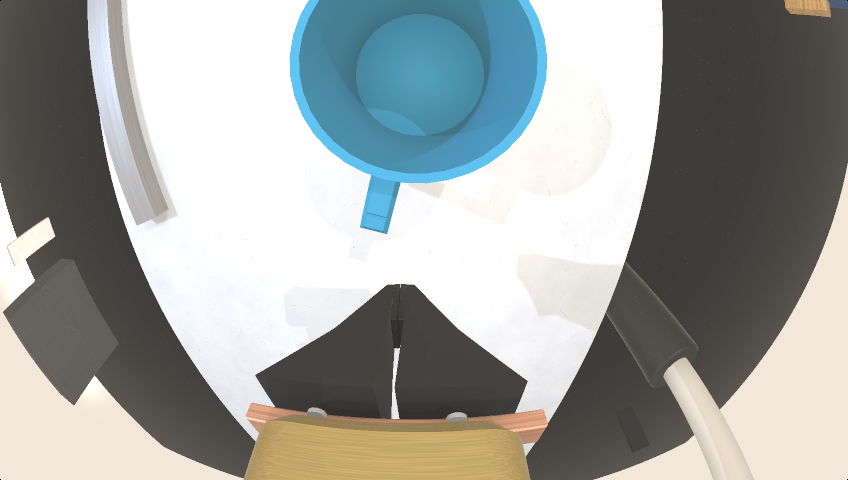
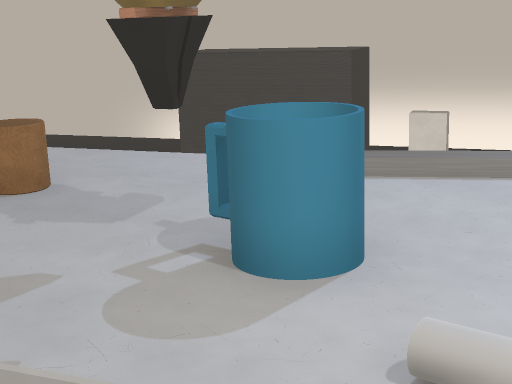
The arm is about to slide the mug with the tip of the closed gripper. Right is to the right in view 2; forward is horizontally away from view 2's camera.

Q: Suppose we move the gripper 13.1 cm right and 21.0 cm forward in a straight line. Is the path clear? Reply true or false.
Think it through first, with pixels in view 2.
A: Path of the gripper's tip: (167, 108) to (331, 75)
Height above the table: 9.4 cm to 9.4 cm
Nothing is in the way.
Answer: true
